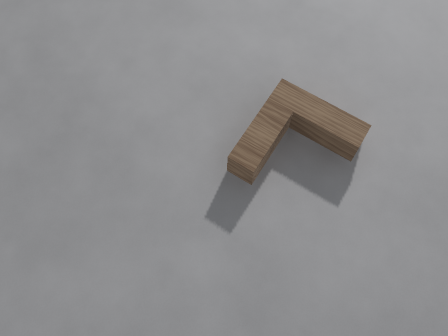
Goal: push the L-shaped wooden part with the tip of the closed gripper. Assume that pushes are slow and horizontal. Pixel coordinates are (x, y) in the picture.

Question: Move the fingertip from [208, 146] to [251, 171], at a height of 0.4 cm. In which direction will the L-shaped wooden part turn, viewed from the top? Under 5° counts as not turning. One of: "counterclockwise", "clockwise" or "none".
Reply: counterclockwise

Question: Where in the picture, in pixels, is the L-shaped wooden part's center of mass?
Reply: [292, 128]

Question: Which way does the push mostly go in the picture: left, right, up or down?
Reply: right
